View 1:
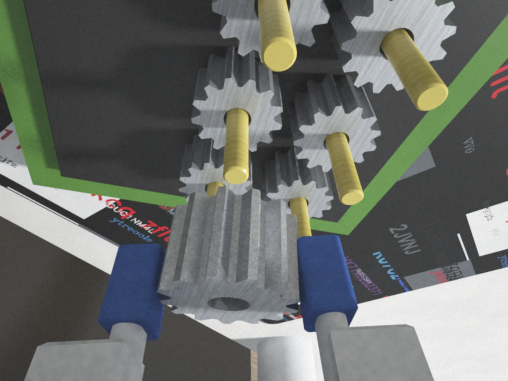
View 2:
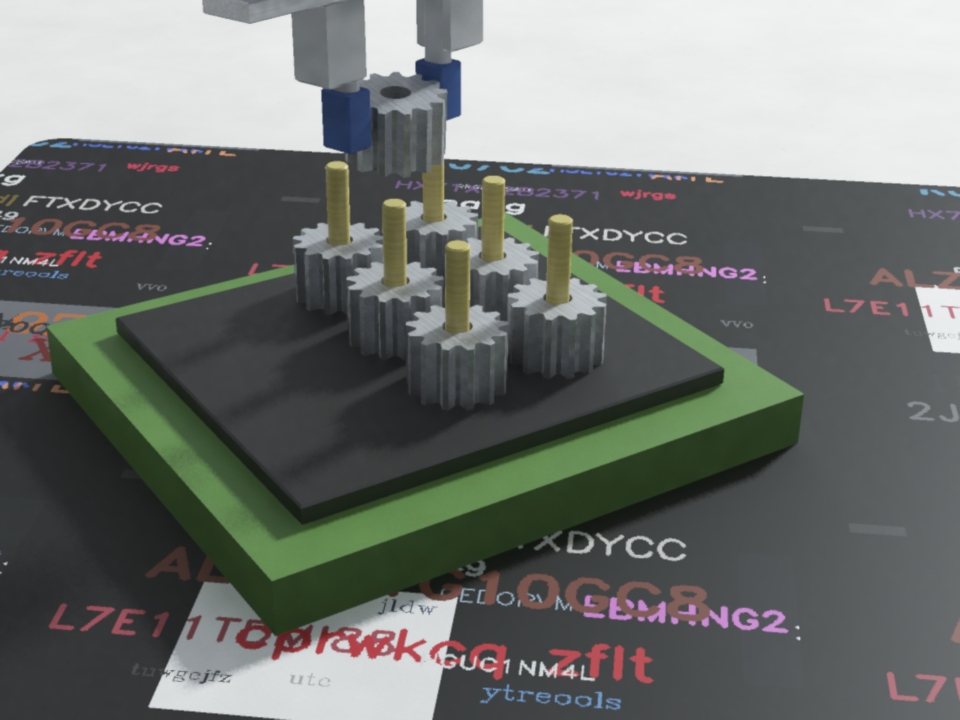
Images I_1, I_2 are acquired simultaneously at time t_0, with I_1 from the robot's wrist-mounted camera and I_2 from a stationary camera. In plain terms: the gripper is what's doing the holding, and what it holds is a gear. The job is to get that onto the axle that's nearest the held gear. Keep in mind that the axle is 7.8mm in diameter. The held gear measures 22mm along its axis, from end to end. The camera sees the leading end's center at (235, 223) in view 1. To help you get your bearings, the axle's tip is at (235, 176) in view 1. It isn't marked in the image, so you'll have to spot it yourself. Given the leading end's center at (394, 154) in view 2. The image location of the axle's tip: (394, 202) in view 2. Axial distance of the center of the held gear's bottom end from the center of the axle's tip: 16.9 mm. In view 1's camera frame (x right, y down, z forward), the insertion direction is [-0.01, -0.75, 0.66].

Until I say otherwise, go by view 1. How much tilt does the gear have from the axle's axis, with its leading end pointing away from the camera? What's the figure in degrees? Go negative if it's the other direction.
-4
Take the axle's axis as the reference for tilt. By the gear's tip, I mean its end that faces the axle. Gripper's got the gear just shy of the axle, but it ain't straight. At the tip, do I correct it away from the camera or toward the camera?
Away
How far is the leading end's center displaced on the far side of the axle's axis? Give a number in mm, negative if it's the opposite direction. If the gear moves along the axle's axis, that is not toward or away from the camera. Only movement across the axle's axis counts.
0.4
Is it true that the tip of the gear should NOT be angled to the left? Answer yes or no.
no
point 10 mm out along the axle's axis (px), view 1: (234, 202)
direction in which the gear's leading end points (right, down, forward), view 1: [0.04, -0.80, 0.60]
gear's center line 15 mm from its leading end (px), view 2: (395, 112)
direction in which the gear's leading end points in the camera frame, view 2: [-0.04, 0.83, 0.55]
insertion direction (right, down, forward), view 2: [-0.01, 0.88, 0.48]
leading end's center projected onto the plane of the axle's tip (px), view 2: (395, 202)
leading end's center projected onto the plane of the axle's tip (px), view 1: (236, 177)
